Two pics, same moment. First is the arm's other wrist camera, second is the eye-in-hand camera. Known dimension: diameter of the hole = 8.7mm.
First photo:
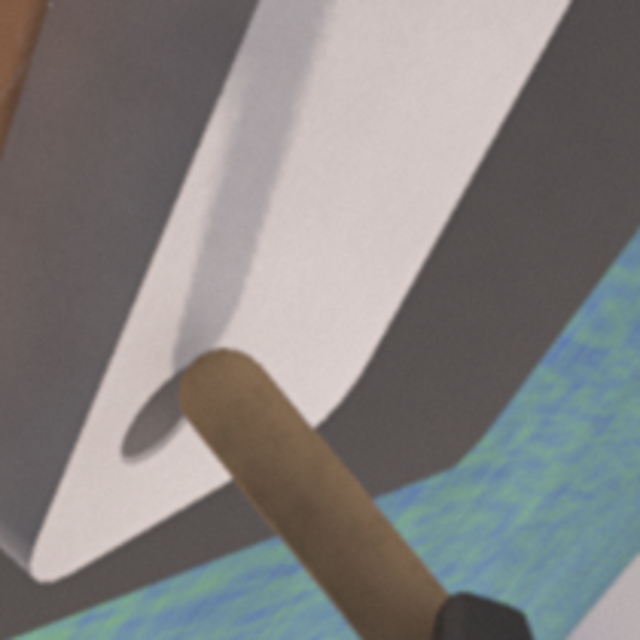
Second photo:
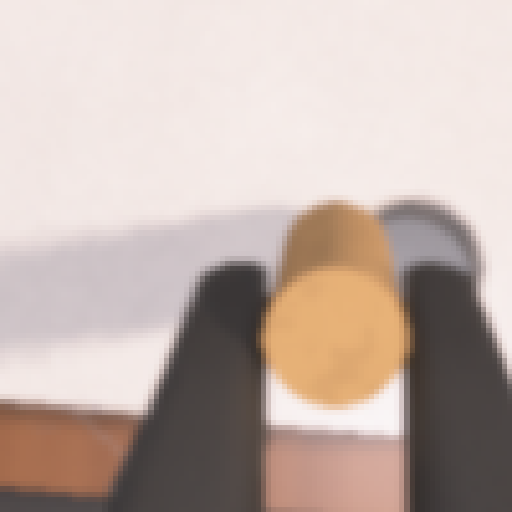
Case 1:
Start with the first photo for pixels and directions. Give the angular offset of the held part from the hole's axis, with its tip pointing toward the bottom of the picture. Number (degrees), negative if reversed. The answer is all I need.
-9
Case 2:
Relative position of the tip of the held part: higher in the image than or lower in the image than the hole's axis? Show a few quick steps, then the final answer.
Tip at (199, 363), hole at (166, 413)
Gap along the axis ≈ 0.2 mm
Pushed straight in, it lands at (197, 360)
Its miss has a component of 60.0 px toward the top of the picture
Scale that way ≈ 14.16 px/mm
Offset = 60.0 / 14.16 = 4.2 mm
Answer: Higher
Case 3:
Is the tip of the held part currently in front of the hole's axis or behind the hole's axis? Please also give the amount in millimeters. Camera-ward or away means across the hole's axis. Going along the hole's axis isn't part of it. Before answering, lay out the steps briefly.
Tip at (199, 363), hole at (166, 413)
Gap along the axis ≈ 0.2 mm
Pushed straight in, it lands at (197, 360)
Its miss has a component of 11.0 px toward the viewer
Scale that way ≈ 4.95 px/mm
Offset = 11.0 / 4.95 = 2.2 mm
Answer: 2.2 mm in front
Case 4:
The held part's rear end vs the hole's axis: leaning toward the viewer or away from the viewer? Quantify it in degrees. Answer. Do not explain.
8° toward
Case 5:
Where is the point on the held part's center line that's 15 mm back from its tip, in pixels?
(327, 520)
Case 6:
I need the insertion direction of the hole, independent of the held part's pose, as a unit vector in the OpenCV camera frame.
[-0.75, -0.66, 0.09]
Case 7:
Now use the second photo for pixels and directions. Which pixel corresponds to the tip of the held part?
(335, 247)
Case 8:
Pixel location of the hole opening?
(409, 268)
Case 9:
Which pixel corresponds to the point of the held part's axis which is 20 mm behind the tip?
(335, 292)
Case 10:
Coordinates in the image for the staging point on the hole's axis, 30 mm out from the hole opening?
(419, 214)
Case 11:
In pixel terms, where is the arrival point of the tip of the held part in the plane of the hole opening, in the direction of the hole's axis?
(336, 247)
